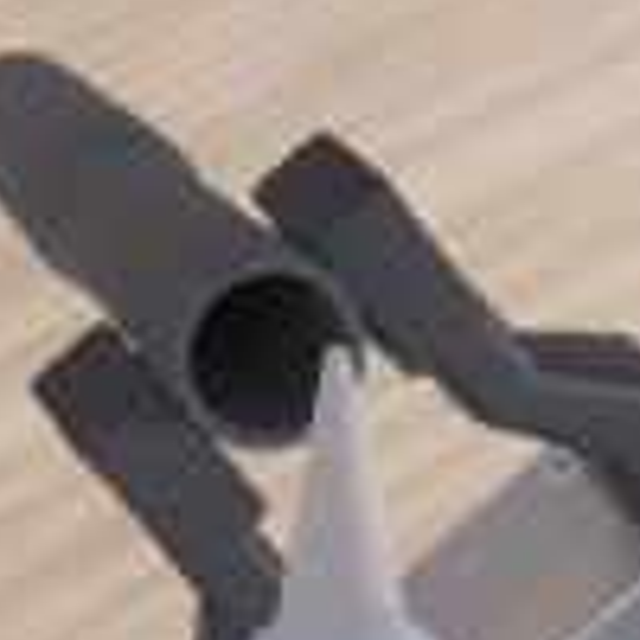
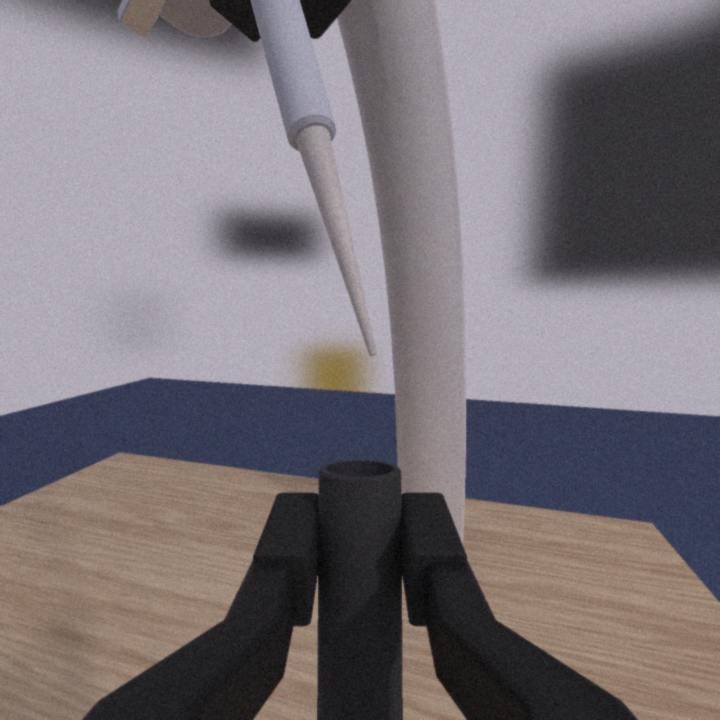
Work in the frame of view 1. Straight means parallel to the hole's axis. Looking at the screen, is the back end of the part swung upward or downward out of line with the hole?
downward
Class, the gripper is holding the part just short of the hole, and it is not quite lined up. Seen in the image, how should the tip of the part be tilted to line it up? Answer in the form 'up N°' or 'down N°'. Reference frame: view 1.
down 6°
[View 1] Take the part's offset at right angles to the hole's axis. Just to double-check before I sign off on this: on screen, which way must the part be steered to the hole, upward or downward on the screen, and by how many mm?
Downward, 4.7 mm
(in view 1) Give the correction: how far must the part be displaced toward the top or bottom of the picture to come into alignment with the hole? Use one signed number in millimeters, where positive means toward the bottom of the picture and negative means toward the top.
+4.7 mm
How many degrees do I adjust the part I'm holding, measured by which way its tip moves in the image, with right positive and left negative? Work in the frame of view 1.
-14°
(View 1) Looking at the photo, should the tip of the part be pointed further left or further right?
It should be pointed further left.
